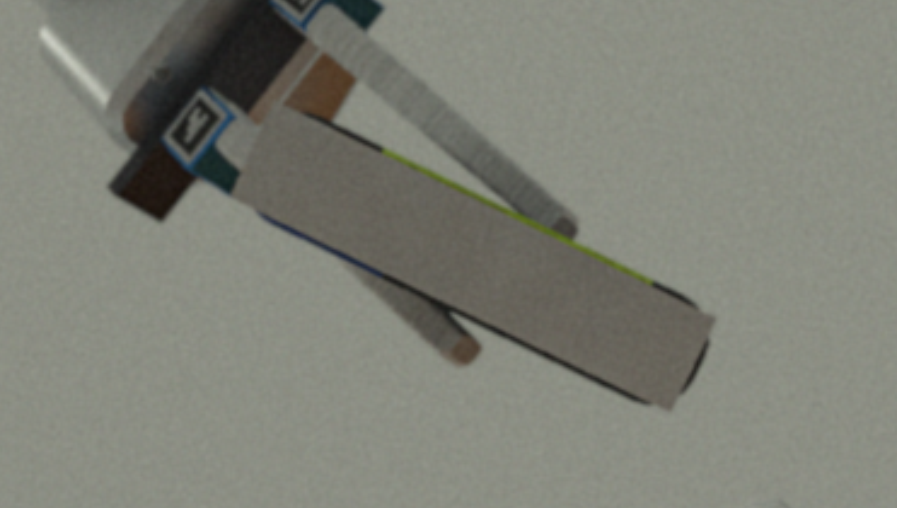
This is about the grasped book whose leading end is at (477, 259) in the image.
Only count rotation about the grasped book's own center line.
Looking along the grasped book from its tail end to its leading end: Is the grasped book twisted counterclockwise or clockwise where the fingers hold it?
Clockwise
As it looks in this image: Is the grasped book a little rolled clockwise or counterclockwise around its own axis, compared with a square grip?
Counterclockwise
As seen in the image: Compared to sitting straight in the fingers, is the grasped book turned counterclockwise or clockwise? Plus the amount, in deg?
14° counterclockwise
